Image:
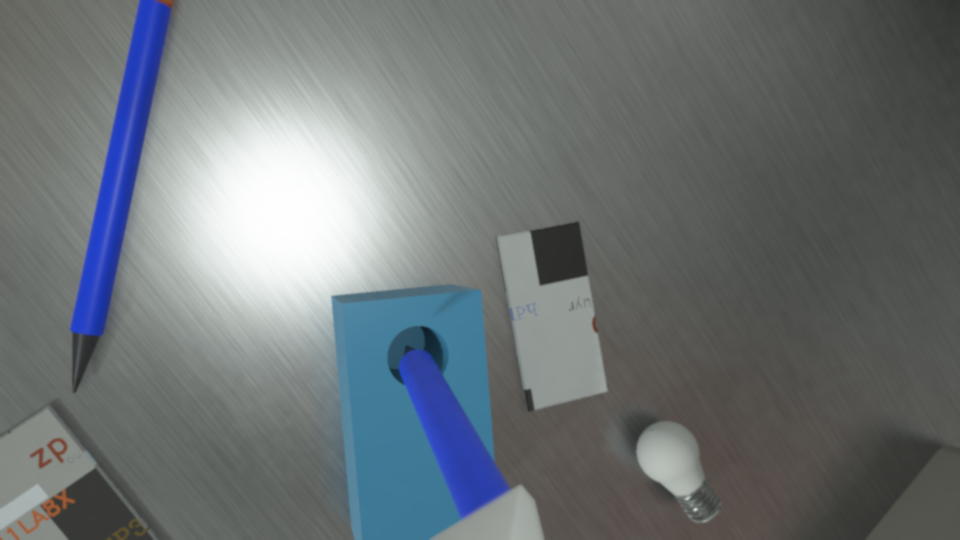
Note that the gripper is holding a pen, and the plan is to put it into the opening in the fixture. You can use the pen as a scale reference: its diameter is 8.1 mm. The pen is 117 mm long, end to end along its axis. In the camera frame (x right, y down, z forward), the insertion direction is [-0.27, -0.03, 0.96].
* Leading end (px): [407, 347]
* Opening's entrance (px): [418, 356]
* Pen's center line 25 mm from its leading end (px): [423, 378]
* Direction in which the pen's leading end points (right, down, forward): [-0.23, -0.17, 0.96]
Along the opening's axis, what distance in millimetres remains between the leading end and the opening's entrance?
Can't tell exactly from nearly end-on: probably 1 to 21 mm. A look from the side would settle it.
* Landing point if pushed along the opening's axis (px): [402, 343]
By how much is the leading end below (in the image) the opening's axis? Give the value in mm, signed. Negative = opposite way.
-3
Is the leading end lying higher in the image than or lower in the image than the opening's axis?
Higher
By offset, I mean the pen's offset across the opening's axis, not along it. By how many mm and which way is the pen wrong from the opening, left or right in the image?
4 mm left
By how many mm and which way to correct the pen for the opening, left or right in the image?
4 mm right
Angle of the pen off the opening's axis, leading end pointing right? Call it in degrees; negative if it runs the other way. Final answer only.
2
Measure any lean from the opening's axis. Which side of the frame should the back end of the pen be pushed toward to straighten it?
Right
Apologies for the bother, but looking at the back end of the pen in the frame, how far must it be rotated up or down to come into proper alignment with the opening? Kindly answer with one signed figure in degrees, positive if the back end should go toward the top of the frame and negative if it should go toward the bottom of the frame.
+8°
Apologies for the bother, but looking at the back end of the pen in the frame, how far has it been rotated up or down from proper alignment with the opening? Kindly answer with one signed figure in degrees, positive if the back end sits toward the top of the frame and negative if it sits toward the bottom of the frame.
-8°
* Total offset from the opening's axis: 5 mm
